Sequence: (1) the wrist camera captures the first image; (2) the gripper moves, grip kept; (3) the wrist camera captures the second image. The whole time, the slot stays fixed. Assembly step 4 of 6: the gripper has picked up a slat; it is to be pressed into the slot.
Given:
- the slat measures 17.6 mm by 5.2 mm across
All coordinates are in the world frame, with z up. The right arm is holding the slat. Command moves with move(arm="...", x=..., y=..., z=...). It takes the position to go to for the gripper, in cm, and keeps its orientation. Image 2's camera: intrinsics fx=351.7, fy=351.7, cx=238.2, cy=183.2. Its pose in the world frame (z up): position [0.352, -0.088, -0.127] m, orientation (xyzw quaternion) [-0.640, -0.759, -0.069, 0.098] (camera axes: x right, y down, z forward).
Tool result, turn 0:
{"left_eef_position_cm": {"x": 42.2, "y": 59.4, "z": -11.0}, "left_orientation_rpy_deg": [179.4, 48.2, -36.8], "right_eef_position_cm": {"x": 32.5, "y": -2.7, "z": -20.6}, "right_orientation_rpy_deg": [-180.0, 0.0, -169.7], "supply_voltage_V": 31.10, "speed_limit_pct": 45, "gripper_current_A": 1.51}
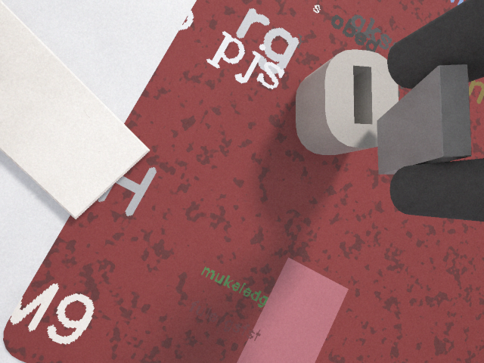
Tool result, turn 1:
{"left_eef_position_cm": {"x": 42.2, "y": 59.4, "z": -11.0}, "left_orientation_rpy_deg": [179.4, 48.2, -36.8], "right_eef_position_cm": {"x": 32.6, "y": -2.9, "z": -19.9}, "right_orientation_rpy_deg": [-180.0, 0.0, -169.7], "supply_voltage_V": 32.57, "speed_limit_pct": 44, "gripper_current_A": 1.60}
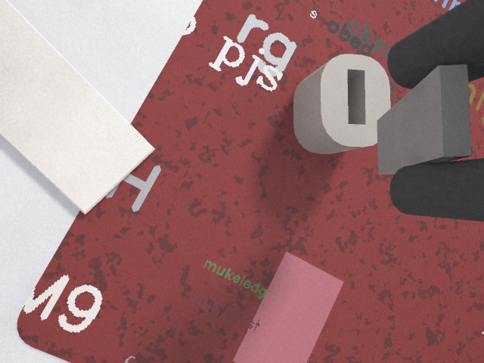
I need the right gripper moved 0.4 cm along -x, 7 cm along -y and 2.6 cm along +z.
move(arm="right", x=32.2, y=-9.9, z=-17.3)
